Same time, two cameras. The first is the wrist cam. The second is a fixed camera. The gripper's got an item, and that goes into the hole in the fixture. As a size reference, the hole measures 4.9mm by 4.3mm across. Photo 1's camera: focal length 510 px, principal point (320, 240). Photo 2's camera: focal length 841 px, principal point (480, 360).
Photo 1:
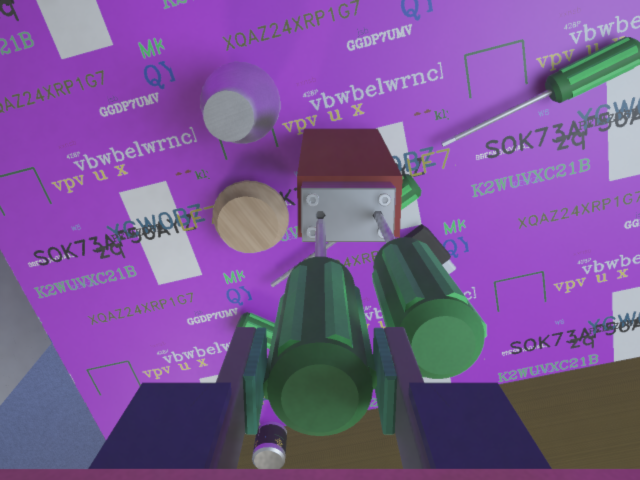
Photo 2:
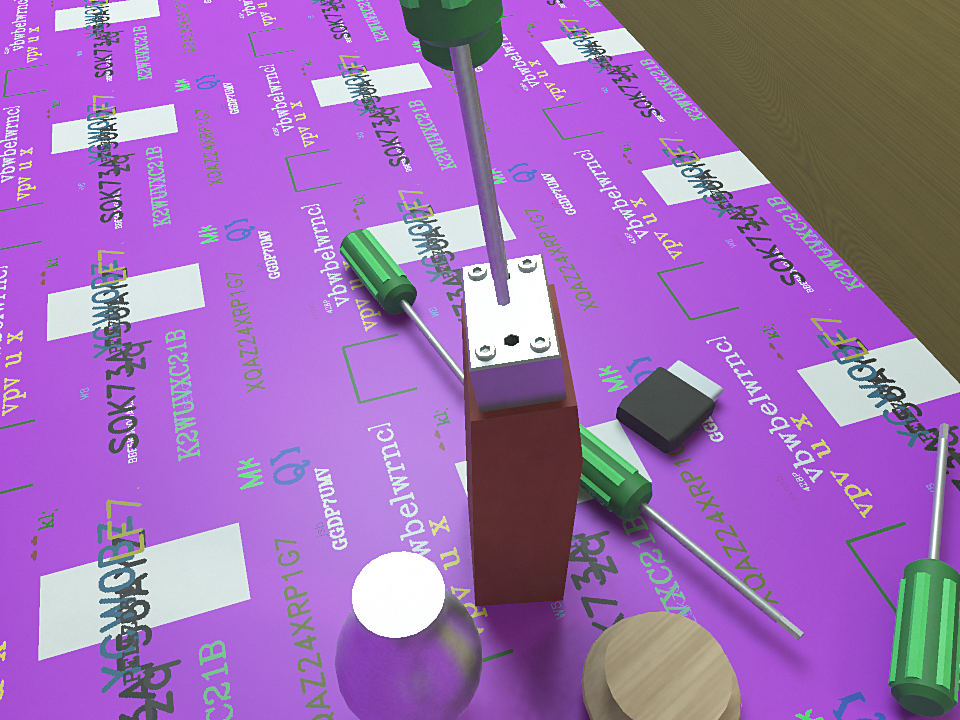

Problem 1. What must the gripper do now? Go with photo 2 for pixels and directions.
It's lined up and straight, so slide it straight in.
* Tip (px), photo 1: (320, 222)
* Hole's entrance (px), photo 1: (320, 215)
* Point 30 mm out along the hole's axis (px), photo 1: (320, 230)
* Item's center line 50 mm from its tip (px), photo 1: (320, 254)
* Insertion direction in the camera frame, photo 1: [0.00, -0.26, 0.96]
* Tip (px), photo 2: (503, 301)
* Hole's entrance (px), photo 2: (511, 340)
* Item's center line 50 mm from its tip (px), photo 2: (478, 155)
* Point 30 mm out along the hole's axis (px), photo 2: (498, 266)
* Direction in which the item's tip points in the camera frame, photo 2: [0.15, 0.66, 0.74]
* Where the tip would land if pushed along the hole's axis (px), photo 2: (510, 339)
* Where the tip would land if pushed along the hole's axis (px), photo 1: (320, 215)
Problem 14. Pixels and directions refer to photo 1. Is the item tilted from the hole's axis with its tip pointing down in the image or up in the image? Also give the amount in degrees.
Up, 0.2 degrees
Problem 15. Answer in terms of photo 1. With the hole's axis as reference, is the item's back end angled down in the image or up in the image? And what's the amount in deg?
Down, 0.2 degrees
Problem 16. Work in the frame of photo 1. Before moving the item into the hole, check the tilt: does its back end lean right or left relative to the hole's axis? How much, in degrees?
Left, 0.1 degrees
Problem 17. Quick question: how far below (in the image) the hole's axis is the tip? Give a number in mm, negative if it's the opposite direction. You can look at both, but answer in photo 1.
0
